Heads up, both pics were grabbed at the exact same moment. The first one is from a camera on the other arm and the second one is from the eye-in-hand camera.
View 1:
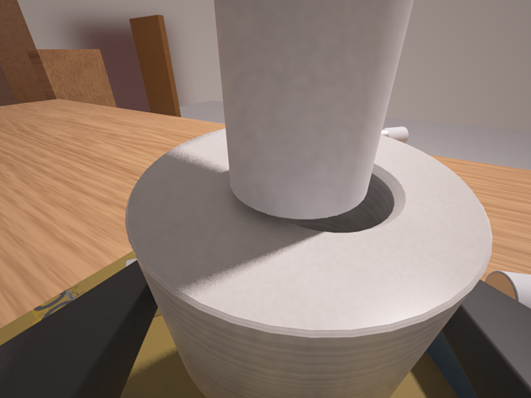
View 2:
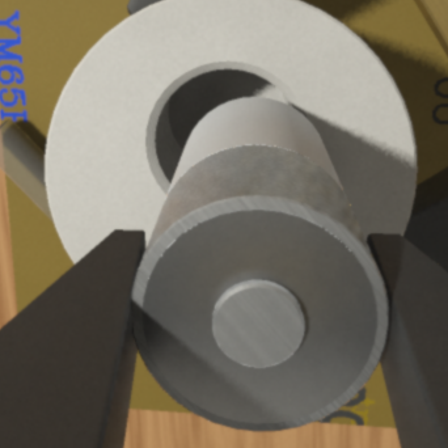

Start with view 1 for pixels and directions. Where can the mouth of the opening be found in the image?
(325, 182)
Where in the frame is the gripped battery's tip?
(296, 180)
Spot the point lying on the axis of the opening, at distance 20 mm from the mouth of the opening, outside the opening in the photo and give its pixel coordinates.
(341, 75)
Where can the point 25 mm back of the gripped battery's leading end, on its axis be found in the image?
(307, 27)
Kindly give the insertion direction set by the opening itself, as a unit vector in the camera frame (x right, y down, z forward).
[0.01, 0.81, 0.58]
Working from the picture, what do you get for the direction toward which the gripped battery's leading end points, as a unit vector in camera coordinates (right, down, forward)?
[0.01, 0.84, 0.54]
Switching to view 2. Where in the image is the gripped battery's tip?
(254, 167)
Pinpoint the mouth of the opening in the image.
(227, 143)
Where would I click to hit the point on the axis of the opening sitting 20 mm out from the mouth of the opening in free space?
(228, 175)
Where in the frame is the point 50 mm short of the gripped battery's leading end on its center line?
(257, 320)
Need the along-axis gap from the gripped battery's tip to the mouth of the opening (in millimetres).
1.4 mm
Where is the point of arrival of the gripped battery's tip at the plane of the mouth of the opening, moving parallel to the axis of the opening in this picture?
(254, 164)
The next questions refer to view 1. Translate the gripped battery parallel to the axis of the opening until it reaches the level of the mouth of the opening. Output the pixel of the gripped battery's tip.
(296, 186)
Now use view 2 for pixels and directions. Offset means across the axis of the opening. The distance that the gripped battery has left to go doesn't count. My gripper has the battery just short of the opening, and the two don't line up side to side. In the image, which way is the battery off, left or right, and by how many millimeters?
Right, 4.3 mm
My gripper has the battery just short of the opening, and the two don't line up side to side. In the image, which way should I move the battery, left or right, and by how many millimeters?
Left, 4.3 mm
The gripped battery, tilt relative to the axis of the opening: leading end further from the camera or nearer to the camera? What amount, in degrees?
Nearer, 1 degree
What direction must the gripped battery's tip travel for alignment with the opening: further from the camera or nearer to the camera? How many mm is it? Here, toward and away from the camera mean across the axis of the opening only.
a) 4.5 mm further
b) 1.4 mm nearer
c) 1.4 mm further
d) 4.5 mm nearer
d
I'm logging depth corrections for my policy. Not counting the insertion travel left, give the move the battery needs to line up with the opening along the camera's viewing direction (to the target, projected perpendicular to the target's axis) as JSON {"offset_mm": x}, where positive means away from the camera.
{"offset_mm": -4.5}
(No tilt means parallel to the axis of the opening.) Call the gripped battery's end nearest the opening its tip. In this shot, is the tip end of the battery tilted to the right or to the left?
It's tilted to the right.
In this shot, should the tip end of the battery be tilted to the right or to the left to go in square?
It should be tilted to the left.
